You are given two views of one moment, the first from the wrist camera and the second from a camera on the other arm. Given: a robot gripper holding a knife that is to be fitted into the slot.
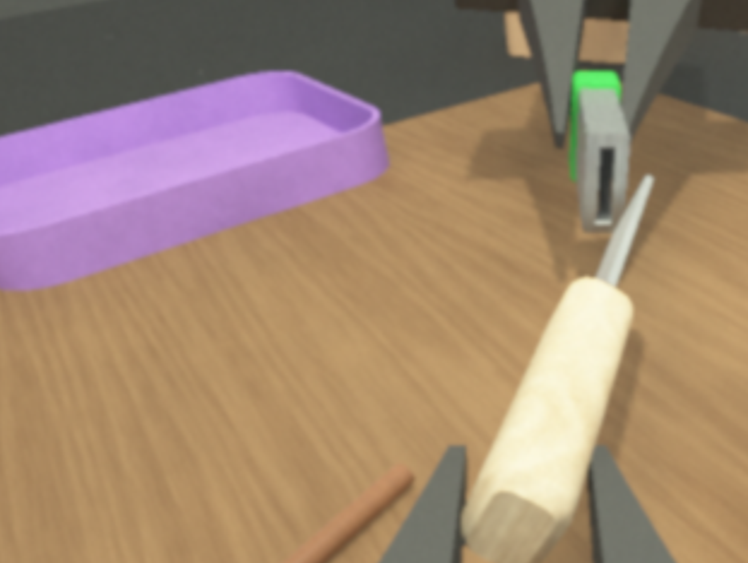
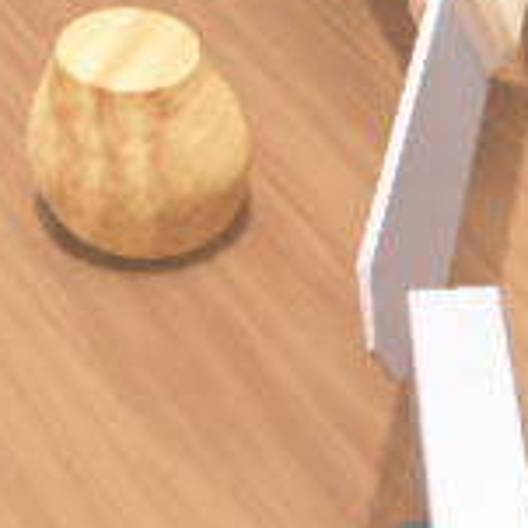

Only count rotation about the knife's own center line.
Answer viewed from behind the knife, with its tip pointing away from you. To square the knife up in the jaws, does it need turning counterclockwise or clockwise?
counterclockwise

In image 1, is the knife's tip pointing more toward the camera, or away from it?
away
